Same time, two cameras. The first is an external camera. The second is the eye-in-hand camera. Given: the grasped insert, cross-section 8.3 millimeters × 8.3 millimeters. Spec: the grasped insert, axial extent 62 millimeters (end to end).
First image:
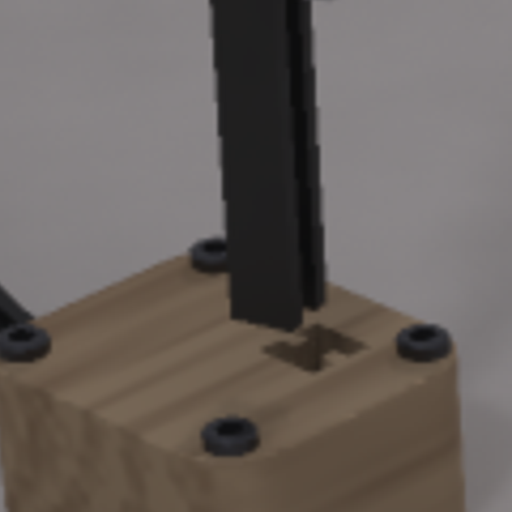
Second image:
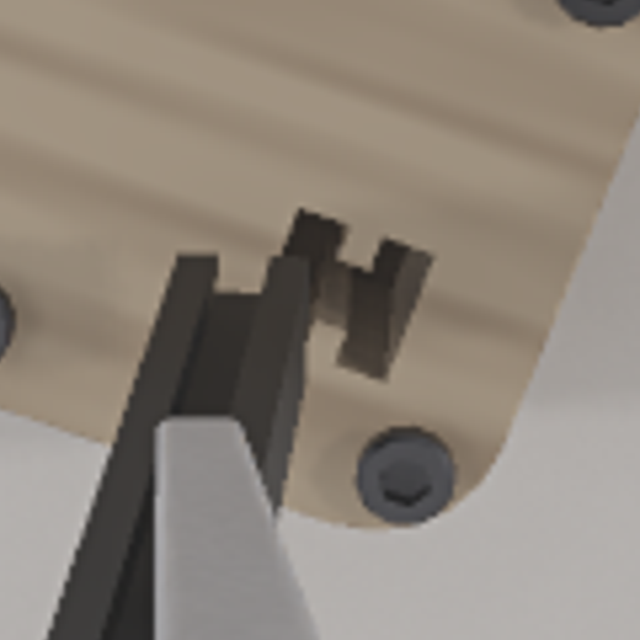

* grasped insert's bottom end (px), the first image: [279, 312]
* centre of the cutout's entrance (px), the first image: [314, 348]
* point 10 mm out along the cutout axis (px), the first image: [309, 272]
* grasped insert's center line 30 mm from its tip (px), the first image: [265, 80]
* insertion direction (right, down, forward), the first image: [0.00, 0.85, 0.53]
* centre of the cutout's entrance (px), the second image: [342, 295]
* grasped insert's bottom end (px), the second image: [243, 315]
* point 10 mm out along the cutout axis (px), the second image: [336, 345]
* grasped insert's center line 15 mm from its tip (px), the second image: [219, 402]
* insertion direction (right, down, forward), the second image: [0.13, -0.33, 0.93]
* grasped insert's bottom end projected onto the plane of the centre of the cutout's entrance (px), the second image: [250, 279]
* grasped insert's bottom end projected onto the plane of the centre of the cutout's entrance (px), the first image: [283, 368]
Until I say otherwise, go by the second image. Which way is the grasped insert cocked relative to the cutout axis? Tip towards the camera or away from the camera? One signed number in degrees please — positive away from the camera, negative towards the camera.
-1.8
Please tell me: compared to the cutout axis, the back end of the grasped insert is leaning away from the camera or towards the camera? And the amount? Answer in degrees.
away, 1.8°
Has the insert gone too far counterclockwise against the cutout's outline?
Yes
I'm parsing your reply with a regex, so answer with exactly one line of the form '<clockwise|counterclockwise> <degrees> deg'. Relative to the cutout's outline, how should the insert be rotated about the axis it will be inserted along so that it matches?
clockwise 17.8 deg
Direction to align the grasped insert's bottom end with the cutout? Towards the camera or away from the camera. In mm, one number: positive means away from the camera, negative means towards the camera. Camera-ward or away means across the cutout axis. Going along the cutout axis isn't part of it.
0
